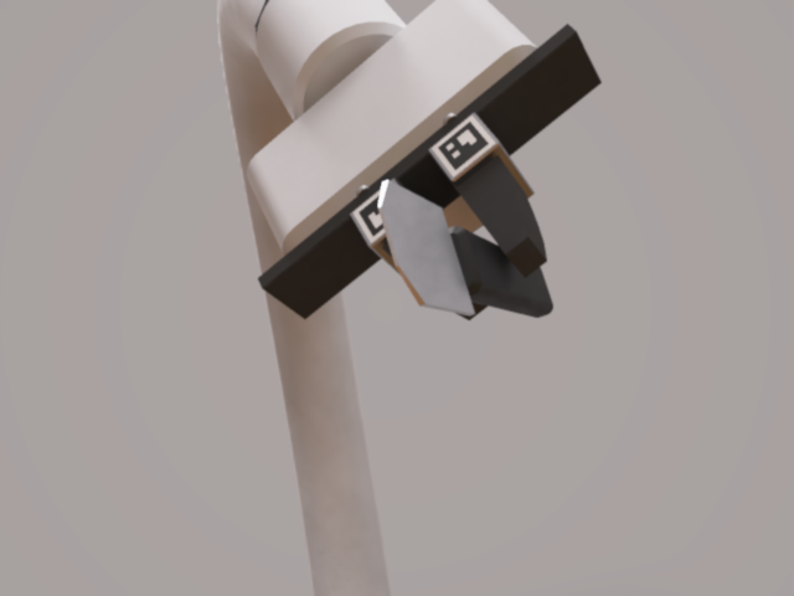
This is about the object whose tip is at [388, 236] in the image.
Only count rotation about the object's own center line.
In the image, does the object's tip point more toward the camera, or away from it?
Toward
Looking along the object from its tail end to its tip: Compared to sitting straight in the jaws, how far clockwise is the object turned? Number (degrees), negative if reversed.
-19.1
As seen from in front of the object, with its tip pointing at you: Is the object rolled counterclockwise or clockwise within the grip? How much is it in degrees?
Clockwise, 19.1°
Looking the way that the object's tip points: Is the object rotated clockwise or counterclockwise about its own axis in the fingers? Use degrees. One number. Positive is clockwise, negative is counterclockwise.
-19.1
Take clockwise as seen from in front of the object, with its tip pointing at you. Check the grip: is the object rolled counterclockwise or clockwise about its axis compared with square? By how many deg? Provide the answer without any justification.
Clockwise, 19.1°
